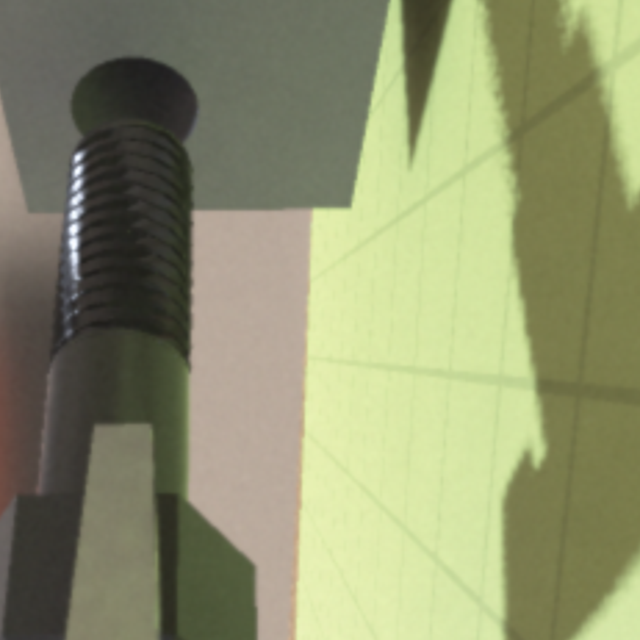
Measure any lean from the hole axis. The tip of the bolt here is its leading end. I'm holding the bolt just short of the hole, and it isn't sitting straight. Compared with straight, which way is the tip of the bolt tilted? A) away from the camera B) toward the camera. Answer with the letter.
A

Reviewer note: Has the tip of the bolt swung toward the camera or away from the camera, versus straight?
The tip has swung 9° away from the camera.

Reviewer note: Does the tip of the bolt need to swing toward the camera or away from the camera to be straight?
The tip needs to swing 9° toward the camera.
